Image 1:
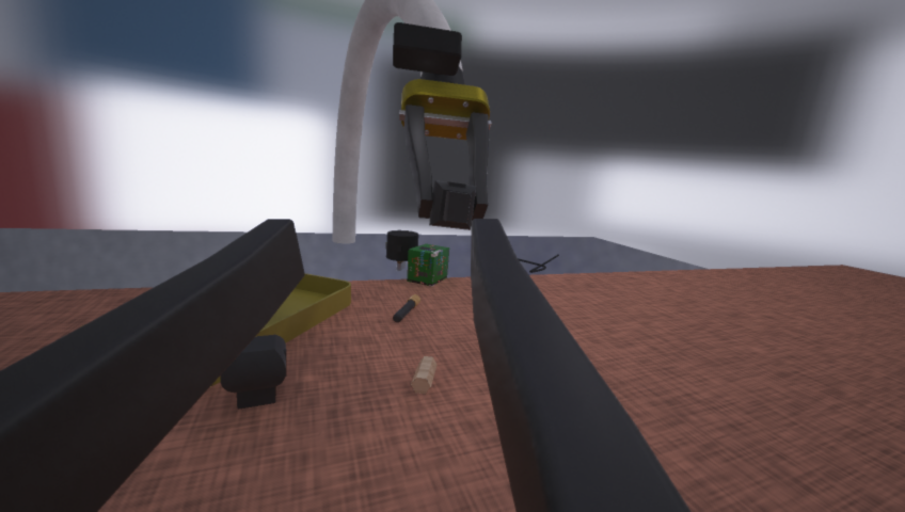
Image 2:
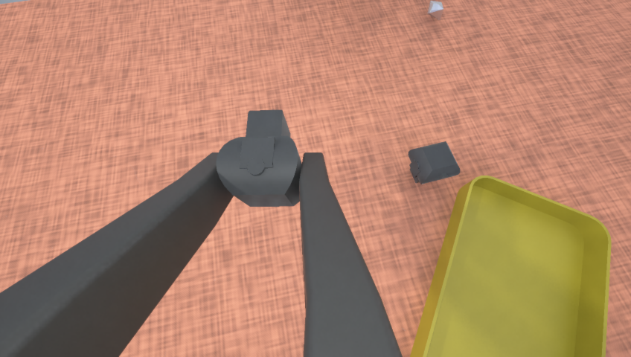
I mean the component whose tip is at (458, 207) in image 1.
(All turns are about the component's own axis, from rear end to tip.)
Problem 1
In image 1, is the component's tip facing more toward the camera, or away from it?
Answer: Toward

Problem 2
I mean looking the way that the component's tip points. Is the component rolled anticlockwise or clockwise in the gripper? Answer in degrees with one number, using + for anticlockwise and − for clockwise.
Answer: 3

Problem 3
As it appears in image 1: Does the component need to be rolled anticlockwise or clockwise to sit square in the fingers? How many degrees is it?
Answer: Anticlockwise, 3°

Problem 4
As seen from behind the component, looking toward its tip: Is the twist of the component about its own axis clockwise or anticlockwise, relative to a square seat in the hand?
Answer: Anticlockwise
